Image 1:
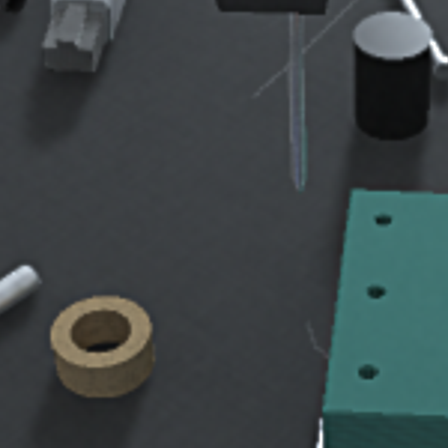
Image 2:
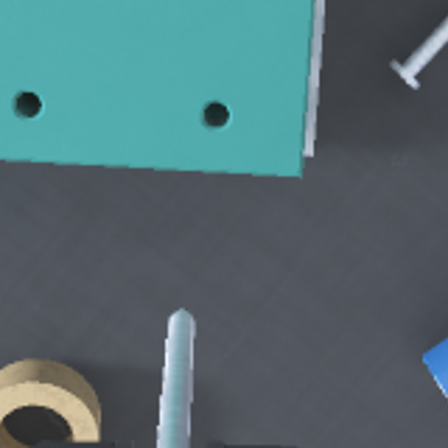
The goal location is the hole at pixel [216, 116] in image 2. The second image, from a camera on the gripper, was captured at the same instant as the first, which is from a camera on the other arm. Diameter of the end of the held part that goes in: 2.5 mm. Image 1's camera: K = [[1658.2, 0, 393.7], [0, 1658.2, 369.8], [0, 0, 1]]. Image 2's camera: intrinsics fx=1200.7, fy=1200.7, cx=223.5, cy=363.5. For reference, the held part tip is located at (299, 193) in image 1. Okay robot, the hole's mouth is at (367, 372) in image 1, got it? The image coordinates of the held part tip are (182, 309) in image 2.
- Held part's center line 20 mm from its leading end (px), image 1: (296, 90)
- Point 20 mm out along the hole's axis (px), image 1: (368, 283)
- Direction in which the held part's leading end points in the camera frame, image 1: [-0.02, 0.73, 0.69]
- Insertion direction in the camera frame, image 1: [-0.02, 0.76, 0.65]
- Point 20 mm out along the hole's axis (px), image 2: (208, 154)
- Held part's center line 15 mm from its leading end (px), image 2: (178, 371)
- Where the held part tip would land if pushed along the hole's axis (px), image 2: (202, 206)
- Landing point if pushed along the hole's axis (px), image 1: (303, 364)

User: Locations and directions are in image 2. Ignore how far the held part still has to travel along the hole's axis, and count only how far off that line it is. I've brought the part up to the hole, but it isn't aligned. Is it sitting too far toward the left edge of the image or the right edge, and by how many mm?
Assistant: The left edge, 1.7 mm

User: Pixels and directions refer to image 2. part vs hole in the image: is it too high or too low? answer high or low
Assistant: low

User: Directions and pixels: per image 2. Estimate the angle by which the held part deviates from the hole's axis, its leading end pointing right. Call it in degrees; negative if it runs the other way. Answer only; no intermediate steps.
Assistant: -3

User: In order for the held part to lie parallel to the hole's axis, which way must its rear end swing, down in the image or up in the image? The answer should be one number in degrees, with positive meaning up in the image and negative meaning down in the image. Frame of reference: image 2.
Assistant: 0

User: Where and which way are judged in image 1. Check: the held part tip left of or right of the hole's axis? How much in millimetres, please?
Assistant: 11.3 mm left

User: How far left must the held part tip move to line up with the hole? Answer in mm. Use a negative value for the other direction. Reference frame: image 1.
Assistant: -11.3
